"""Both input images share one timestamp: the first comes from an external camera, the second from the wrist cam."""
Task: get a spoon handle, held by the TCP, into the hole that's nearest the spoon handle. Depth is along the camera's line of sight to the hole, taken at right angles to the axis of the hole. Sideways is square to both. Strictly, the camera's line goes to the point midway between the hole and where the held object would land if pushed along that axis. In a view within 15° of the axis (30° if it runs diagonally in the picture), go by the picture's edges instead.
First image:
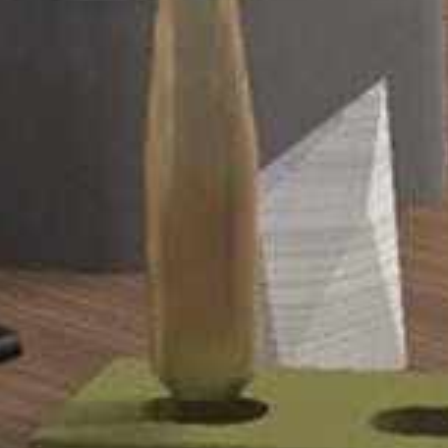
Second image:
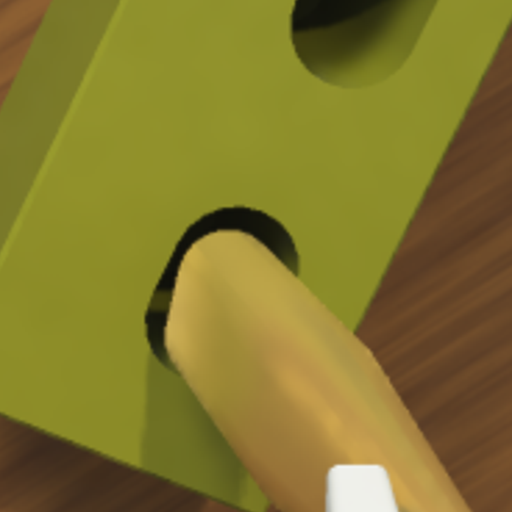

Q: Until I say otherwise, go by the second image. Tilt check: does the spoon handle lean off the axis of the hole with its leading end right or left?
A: Left
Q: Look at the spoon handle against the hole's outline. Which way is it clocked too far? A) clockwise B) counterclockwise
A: B
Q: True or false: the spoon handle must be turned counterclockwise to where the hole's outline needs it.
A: False
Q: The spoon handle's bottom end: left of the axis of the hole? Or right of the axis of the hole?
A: Left
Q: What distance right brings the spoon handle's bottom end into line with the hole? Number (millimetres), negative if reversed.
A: 1.0
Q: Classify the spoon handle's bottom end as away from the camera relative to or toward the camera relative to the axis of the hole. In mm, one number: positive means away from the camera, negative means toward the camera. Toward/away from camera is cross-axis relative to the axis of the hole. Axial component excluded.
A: -1.5
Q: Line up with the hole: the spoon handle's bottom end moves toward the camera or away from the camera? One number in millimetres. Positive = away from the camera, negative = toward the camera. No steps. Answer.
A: 1.5
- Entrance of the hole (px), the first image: (203, 409)
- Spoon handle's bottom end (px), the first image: (206, 393)
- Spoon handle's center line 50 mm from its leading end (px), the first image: (197, 45)
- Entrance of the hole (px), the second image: (222, 294)
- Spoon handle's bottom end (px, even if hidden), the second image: (209, 293)
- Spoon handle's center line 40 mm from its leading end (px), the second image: (336, 447)
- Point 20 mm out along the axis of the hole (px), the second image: (265, 365)
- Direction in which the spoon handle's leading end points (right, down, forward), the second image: [-0.19, -0.17, 0.97]
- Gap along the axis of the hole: 1.7 mm
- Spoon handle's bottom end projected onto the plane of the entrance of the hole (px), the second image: (206, 288)
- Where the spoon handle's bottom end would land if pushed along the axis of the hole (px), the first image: (206, 405)
